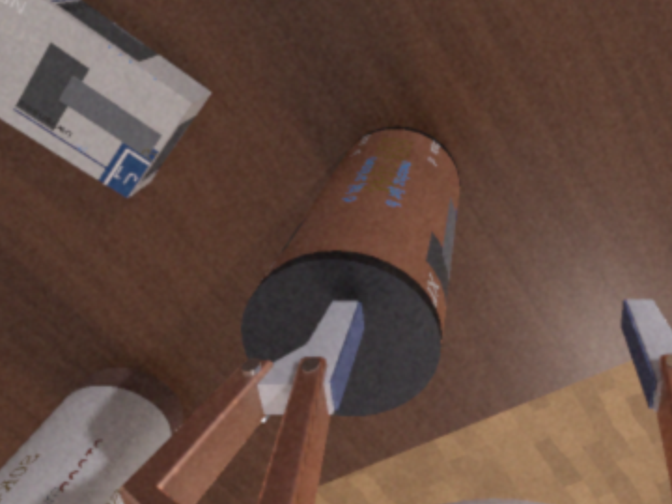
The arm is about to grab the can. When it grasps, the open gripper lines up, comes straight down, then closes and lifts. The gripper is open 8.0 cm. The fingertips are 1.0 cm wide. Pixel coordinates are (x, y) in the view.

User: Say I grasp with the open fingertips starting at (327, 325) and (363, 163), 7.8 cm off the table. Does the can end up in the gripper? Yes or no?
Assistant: Yes
